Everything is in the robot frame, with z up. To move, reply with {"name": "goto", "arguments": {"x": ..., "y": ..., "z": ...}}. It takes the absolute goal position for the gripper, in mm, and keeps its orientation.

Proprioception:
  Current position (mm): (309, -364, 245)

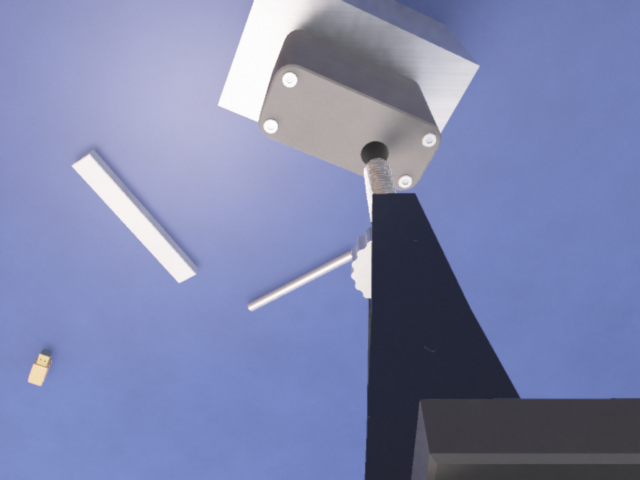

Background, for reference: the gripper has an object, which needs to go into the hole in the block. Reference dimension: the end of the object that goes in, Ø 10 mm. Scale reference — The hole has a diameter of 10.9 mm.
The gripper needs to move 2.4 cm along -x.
{"name": "goto", "arguments": {"x": 285, "y": -364, "z": 245}}
